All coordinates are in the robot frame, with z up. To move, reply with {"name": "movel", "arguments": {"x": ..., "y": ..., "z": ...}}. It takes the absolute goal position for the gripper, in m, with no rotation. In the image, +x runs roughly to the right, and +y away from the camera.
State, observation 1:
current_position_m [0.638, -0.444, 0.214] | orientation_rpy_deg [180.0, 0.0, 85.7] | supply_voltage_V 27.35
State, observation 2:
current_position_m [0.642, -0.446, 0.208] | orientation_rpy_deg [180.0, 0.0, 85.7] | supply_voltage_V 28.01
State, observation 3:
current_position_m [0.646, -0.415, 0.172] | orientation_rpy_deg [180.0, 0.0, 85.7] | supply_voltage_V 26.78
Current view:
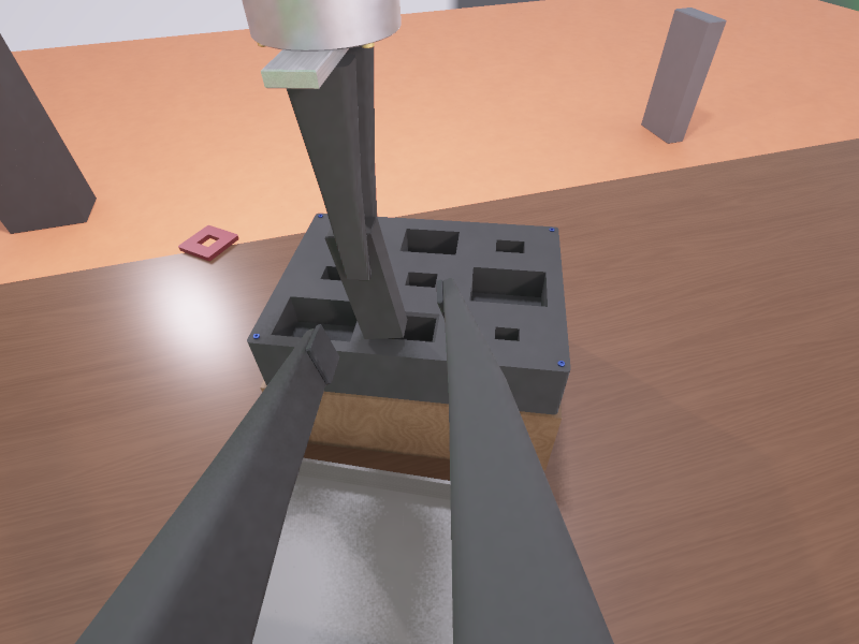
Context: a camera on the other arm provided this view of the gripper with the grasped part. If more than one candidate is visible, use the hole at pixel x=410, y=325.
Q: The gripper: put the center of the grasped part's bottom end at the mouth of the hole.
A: {"name": "movel", "arguments": {"x": 0.661, "y": -0.408, "z": 0.169}}
